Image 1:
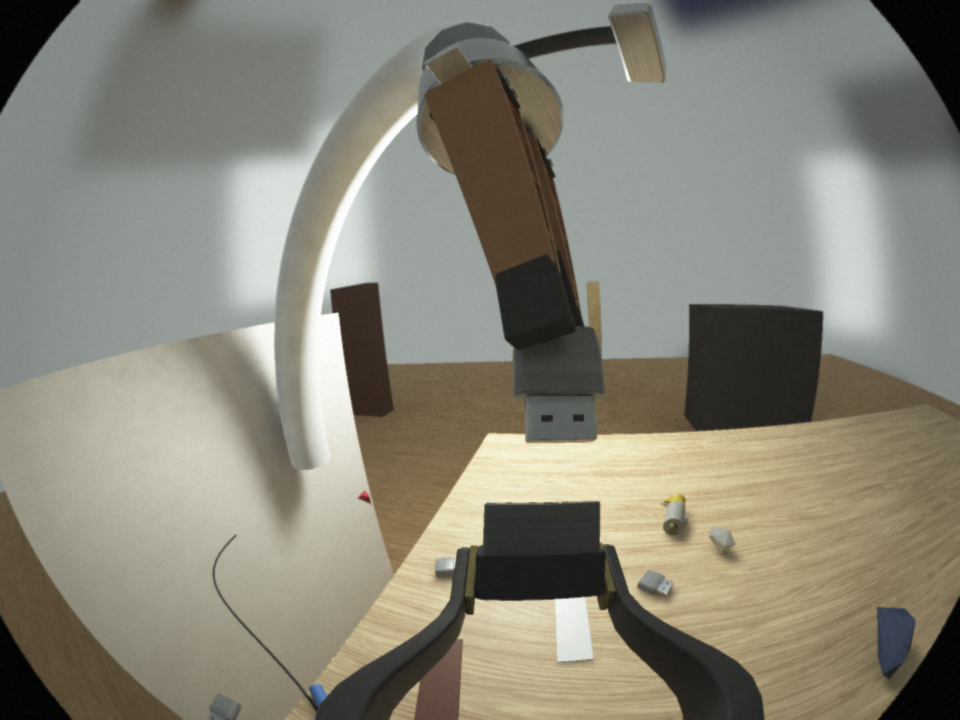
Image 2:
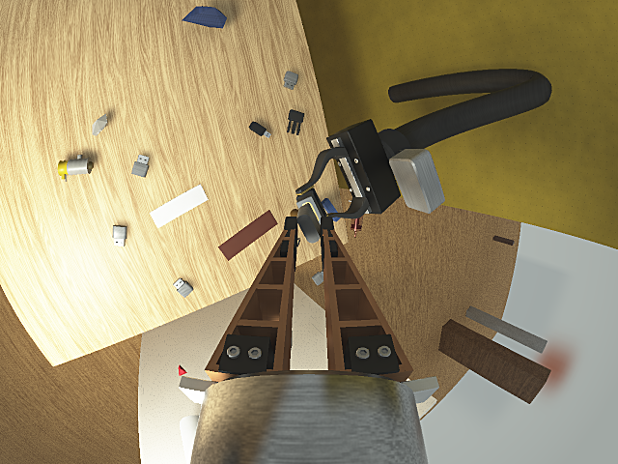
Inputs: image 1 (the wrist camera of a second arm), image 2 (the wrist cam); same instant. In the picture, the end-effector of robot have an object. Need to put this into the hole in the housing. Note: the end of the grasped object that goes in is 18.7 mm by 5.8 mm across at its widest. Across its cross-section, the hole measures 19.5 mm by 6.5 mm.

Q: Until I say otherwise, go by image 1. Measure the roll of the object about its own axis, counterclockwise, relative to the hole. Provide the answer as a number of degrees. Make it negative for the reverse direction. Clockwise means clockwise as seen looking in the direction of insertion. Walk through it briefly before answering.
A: Across its tip, its midline runs from (525, 442) to (595, 440)
Matched to the hole, that would run from (525, 442) to (595, 440)
So it's rolled about 0°
=> 0

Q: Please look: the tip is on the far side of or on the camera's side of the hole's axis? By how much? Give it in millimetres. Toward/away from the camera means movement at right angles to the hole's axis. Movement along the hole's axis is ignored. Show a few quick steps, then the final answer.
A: Image 1: tip at (561, 441), hole at (539, 502)
Image 2: tip at (310, 213), hole at (310, 213)
Let g be the gap along the axis, d the offset away from image 1's camera, and s the offset to the right in image 1
s ≈ 5.7 mm
In image 1 it looks 15.6 mm out along the axis: 1.0 g + 0.02 d = 15.6
In image 2 it looks 0.1 mm across the axis (right is positive): -0.91 d - 0.41 s = 0.1
Solving: g = 15.7 mm, d = -2.7 mm
=> camera's side, 2.7 mm

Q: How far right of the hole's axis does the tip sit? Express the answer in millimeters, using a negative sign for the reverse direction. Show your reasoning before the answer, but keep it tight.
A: Tip at (561, 441), hole at (539, 502)
Gap along the axis ≈ 15.7 mm
Pushed straight in, it lands at (562, 502)
Its miss has a component of 22.1 px right
Scale that way ≈ 3.9 px/mm
Offset = 22.1 / 3.9 = 5.7 mm
=> 5.7

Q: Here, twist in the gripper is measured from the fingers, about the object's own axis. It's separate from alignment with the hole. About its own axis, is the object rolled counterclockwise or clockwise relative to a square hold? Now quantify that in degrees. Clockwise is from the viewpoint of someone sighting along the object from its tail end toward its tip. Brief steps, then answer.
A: Across its tip, its midline runs from (525, 442) to (595, 440)
Square in the fingers, that would run from (527, 444) to (597, 438)
So it's rolled about 26° counterclockwise
=> counterclockwise, 26°
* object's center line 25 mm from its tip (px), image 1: (557, 353)
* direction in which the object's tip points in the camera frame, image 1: [-0.03, 0.93, -0.38]
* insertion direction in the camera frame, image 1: [-0.04, 0.93, -0.38]
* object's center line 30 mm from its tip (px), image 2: (308, 228)
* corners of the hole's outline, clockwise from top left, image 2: (302, 205), (309, 202), (318, 220), (311, 223)
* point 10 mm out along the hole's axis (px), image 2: (309, 217)
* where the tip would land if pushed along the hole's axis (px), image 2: (311, 206)
